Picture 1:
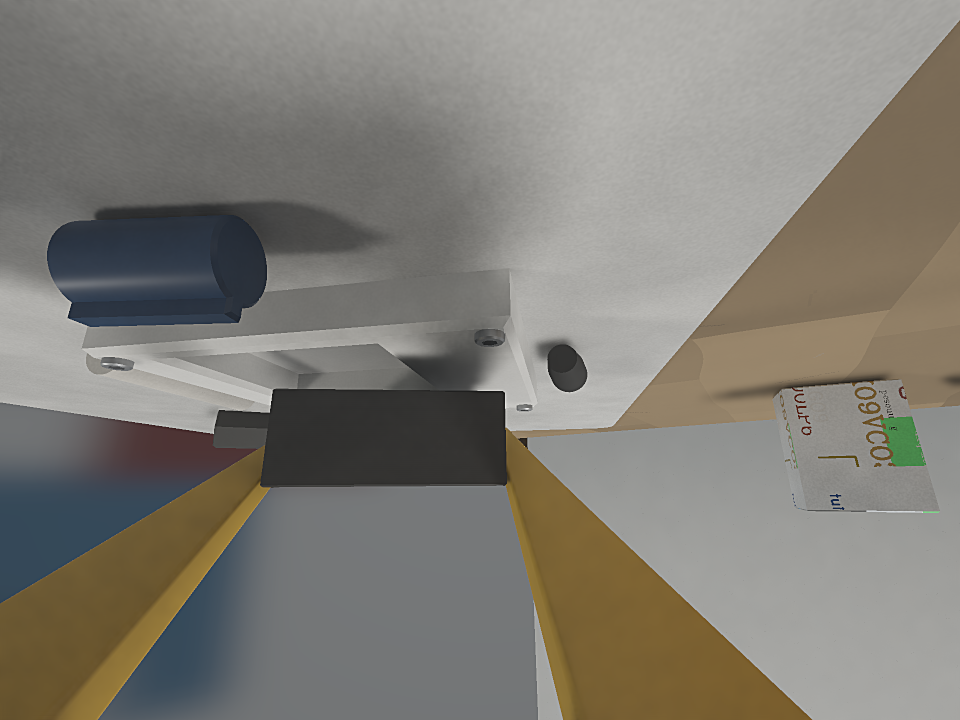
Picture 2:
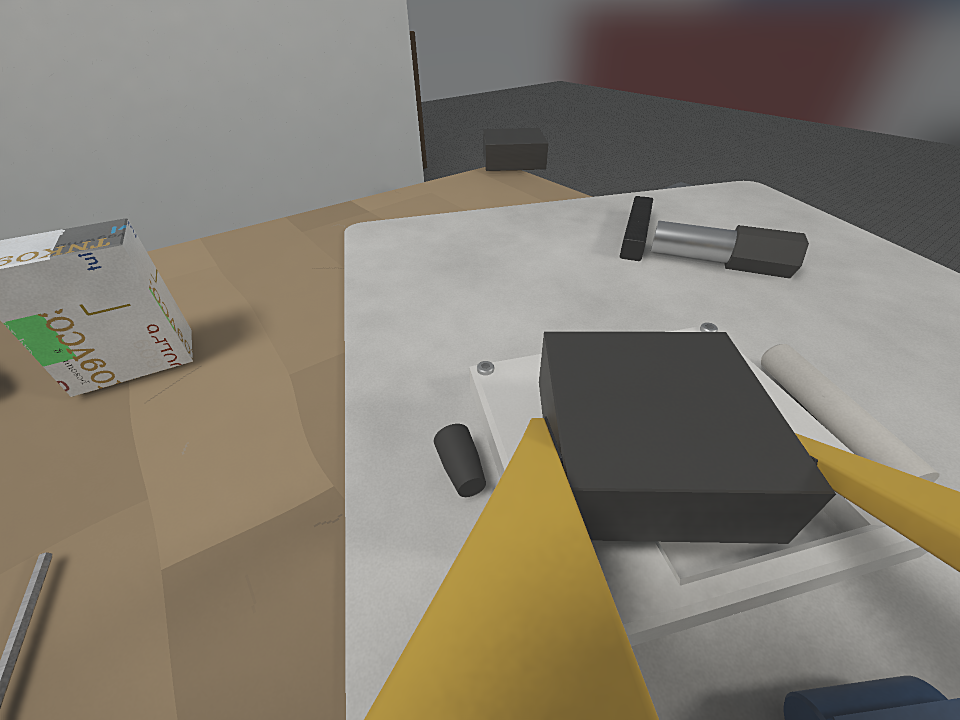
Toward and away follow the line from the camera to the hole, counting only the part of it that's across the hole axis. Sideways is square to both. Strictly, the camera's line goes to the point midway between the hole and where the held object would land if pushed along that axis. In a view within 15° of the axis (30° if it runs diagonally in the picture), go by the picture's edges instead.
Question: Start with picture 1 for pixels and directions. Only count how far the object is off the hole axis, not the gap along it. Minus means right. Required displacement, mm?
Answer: 24 mm
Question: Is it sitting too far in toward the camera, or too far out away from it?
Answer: Too far in toward the camera
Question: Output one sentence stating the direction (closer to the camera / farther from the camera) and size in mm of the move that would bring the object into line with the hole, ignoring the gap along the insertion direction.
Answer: Move it 10 mm farther from the camera.
